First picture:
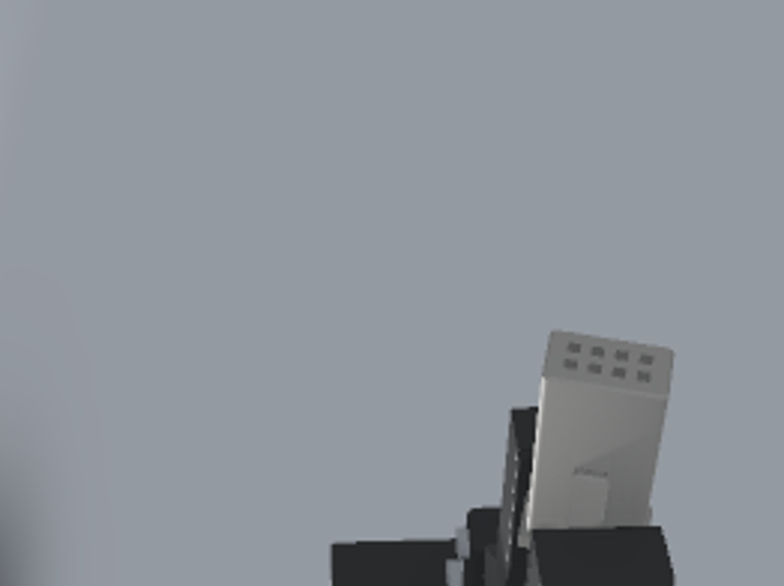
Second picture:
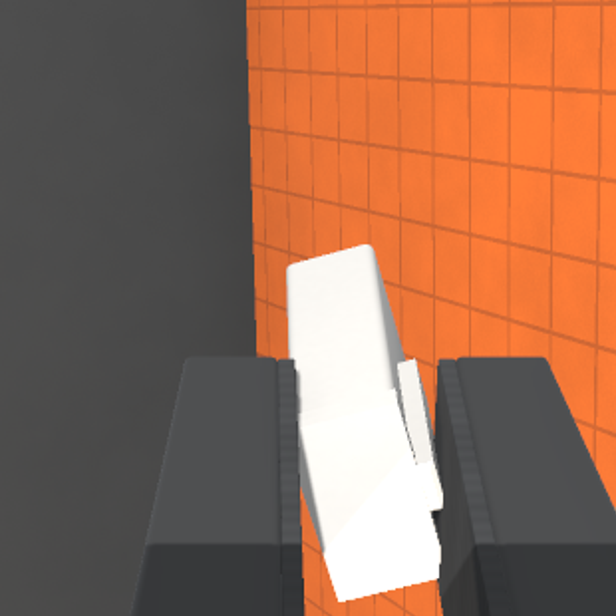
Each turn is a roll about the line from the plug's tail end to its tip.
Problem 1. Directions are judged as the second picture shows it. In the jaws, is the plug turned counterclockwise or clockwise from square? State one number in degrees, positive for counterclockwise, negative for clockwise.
16
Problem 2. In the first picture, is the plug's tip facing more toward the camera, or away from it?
toward
